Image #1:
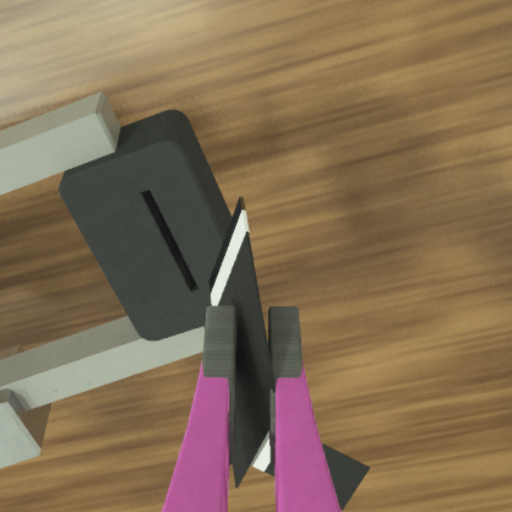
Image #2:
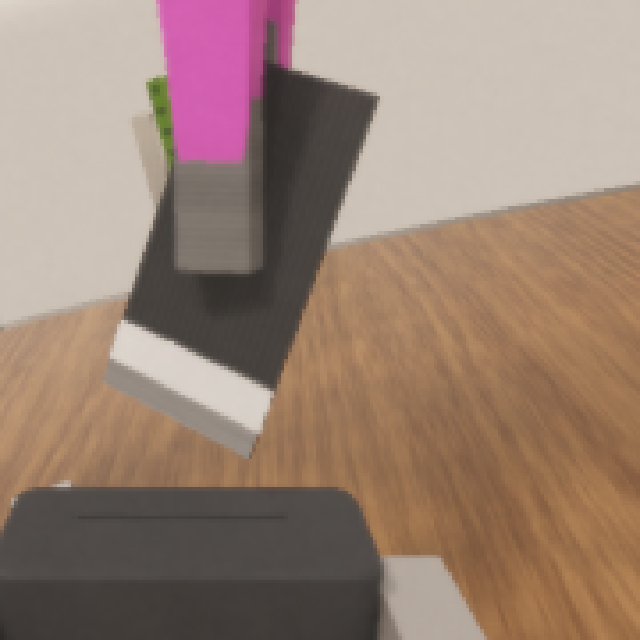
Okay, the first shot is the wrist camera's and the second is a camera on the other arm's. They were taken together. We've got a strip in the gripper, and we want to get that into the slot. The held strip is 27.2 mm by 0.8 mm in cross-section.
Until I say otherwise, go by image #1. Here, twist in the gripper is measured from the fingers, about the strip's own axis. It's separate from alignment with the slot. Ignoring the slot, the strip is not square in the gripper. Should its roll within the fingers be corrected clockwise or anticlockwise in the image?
Anticlockwise
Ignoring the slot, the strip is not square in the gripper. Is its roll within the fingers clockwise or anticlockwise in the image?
Clockwise
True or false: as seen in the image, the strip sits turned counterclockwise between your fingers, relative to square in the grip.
False
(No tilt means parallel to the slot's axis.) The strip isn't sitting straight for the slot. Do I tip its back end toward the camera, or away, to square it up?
Toward
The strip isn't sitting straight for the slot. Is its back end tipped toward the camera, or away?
Away
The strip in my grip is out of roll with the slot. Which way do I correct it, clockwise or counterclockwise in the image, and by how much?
Counterclockwise, by 35°.
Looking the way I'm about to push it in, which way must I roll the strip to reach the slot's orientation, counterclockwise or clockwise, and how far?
Counterclockwise, 35°.
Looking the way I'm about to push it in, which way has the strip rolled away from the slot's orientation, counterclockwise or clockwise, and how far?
Clockwise, 35°.
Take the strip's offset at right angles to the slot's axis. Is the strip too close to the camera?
Yes.
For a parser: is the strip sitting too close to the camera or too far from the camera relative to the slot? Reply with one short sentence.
It is too close to the camera.
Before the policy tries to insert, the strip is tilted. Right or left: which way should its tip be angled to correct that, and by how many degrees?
Right, 8 degrees
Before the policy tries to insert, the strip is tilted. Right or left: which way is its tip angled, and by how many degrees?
Left, 8 degrees
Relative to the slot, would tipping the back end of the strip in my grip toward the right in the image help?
No
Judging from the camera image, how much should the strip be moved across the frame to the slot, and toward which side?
12 mm toward the left
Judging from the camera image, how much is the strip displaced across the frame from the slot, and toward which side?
12 mm toward the right
